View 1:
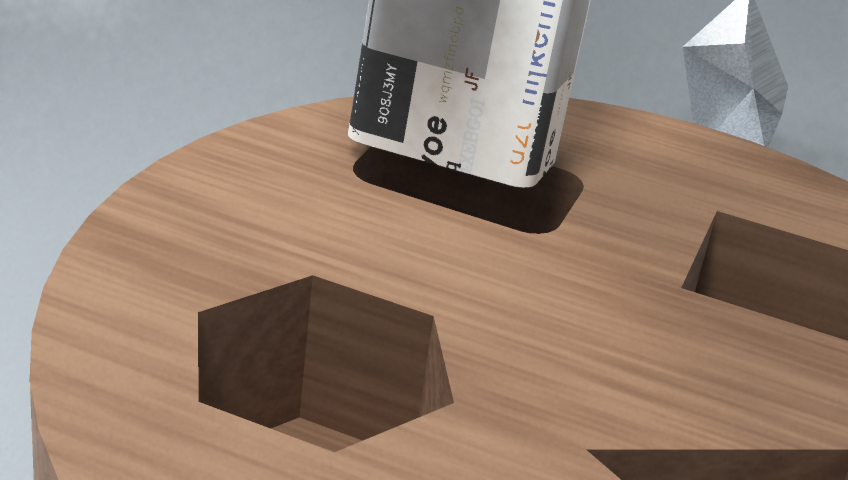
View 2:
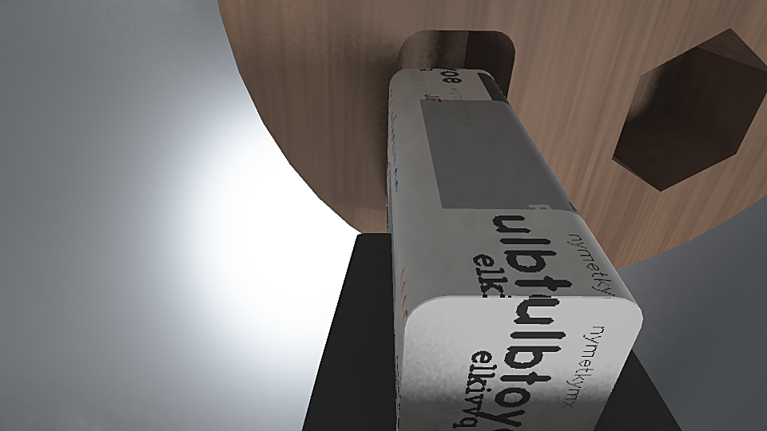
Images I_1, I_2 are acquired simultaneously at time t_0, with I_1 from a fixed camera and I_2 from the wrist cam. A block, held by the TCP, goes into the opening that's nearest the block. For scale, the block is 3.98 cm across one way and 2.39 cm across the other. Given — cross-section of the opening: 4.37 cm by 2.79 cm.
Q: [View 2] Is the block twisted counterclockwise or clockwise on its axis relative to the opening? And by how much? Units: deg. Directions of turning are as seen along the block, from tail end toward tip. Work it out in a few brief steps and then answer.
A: Across its tip, its midline runs from [387, 149] to [484, 150]
Matched to the opening, that would run from [387, 147] to [484, 151]
So it's rolled about 2° counterclockwise
So: counterclockwise, 2 deg
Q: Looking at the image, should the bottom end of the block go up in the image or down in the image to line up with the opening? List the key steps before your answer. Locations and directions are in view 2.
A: Tip at [436, 149], opening at [449, 123]
Gap along the axis ≈ 3.3 mm
Pushed straight in, it lands at [432, 144]
Its miss has a component of 19.6 px down in the image
Scale that way ≈ 3.74 px/mm
Offset = 19.6 / 3.74 = 5.2 mm
So: up
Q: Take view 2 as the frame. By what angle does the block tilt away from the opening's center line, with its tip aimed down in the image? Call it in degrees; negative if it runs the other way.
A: 0
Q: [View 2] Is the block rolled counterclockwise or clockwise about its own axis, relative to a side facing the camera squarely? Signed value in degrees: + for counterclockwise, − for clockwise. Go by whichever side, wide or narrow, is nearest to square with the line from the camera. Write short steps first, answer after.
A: Across its tip, its midline runs from [387, 149] to [484, 150]
Square to the camera, that would run from [389, 161] to [484, 137]
So it's rolled about 16° clockwise
So: -16
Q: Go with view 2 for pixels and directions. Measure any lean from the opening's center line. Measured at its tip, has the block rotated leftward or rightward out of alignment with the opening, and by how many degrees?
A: Rightward, 9°
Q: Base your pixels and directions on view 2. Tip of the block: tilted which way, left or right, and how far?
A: 9° to the right
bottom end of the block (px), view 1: [452, 147]
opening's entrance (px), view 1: [469, 176]
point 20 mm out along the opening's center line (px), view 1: [483, 88]
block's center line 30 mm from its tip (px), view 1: [479, 5]
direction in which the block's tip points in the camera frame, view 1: [-0.17, 0.90, 0.40]
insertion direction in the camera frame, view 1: [-0.12, 0.83, 0.54]
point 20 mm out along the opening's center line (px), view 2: [476, 160]
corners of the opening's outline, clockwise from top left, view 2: [399, 29], [520, 31], [487, 197], [388, 202]
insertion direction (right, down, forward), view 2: [-0.17, -0.55, 0.82]
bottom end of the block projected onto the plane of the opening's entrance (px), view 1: [450, 161]
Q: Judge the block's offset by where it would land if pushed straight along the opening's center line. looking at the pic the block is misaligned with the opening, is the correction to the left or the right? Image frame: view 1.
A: to the right
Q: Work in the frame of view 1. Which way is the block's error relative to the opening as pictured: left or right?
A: Left
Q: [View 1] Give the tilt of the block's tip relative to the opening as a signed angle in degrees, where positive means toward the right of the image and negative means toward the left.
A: -2°
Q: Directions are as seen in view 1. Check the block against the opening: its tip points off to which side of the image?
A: Left
